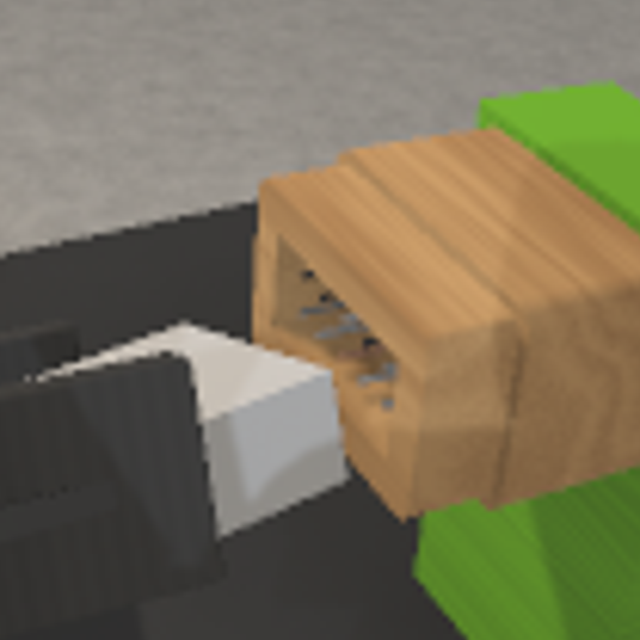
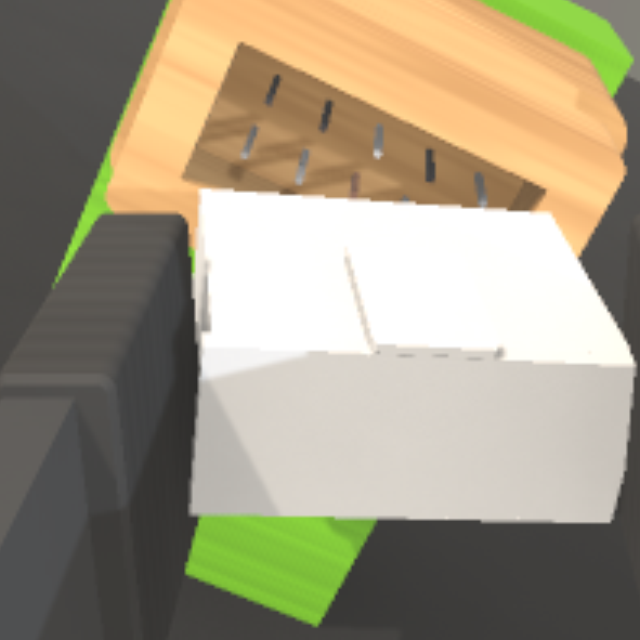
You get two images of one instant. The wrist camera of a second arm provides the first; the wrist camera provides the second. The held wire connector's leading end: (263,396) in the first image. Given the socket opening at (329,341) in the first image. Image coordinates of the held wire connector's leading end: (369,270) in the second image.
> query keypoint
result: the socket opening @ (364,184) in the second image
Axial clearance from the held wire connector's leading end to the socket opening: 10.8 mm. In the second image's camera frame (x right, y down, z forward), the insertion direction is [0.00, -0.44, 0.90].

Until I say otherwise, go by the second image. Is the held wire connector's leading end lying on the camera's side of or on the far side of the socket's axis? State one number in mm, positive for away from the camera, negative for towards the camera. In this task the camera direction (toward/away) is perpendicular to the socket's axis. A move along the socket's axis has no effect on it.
5.1
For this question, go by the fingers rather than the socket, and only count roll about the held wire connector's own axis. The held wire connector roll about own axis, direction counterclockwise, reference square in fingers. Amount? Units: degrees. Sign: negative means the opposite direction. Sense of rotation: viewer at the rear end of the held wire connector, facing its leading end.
-8
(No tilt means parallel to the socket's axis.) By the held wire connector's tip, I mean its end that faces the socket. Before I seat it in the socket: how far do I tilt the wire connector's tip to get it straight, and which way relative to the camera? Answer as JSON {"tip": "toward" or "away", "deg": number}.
{"tip": "away", "deg": 5}
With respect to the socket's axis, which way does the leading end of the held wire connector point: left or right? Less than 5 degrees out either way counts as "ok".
left
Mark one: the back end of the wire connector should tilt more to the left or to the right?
left
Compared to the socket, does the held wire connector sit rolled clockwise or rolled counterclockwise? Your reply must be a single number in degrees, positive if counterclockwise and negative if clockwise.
18
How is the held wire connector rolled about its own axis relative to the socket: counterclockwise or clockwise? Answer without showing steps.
counterclockwise
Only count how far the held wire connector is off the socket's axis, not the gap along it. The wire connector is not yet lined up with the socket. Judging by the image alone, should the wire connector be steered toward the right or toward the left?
Toward the left
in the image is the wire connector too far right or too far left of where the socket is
too far right
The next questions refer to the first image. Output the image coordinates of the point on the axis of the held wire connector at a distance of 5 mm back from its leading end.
(232,409)
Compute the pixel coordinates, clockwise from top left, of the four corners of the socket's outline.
(277,233), (398,359), (386,459), (271,326)
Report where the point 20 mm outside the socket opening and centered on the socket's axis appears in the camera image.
(190,372)
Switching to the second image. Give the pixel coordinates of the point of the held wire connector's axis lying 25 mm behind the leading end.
(411,408)
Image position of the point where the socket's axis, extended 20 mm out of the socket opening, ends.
(358,252)
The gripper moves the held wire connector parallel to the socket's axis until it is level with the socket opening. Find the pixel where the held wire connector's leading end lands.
(371,232)
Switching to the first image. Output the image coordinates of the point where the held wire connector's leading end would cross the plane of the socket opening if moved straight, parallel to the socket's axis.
(337,379)
